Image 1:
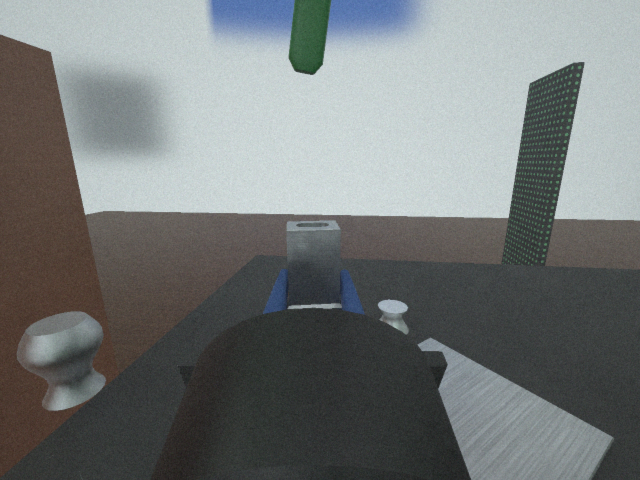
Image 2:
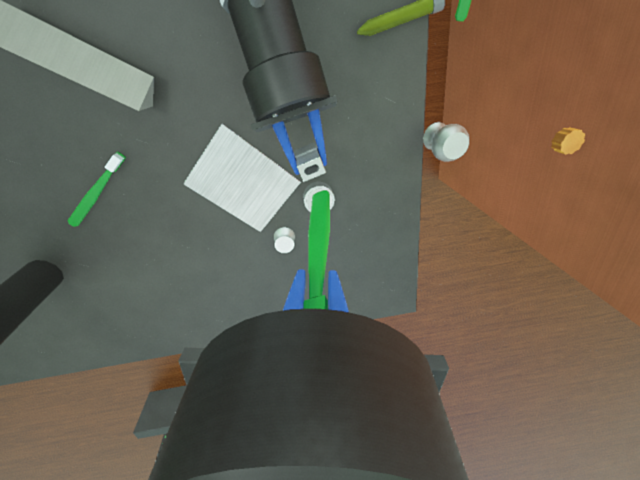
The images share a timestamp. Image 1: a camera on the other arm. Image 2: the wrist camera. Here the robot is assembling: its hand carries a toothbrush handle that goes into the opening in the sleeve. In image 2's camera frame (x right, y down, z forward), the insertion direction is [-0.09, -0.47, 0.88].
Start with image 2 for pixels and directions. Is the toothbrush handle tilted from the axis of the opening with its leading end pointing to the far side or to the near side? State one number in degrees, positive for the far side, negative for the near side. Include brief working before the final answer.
Leading end at (321, 193)
50 mm back along its center line: (319, 228)
If it were straight, that would be at (328, 220)
The difference has a component of 6.4 px to the far side
At about 1.44 px/mm, that's 6.4 / 1.44 = 4.4 mm
Its back end leans asin(4.4 / 50) = 5° that way, so its leading end points to the near side
Answer: -5
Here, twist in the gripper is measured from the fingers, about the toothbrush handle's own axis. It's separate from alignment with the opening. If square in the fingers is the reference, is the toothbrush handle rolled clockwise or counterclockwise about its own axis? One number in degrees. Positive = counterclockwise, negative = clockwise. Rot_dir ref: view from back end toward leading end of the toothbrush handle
23
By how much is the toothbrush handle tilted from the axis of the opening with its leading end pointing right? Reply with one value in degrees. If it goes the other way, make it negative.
8
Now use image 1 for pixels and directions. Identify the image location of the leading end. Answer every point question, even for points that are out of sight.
(304, 72)
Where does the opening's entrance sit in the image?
(312, 224)
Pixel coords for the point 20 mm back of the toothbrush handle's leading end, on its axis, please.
(311, 15)
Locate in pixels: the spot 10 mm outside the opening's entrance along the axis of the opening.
(312, 202)
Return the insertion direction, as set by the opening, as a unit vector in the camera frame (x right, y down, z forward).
[0.00, 0.96, 0.29]
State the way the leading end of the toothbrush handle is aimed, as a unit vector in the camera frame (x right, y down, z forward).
[-0.14, 0.97, 0.21]
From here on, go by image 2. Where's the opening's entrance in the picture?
(311, 169)
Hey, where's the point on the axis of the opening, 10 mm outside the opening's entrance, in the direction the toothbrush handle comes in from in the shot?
(312, 172)
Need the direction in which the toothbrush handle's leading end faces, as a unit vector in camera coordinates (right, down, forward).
[0.03, -0.58, 0.82]
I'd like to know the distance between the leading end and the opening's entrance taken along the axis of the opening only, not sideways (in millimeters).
62.3 mm
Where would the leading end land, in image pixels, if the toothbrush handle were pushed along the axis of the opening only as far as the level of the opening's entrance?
(314, 171)
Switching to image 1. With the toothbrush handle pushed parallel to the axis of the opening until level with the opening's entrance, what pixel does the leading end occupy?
(307, 223)
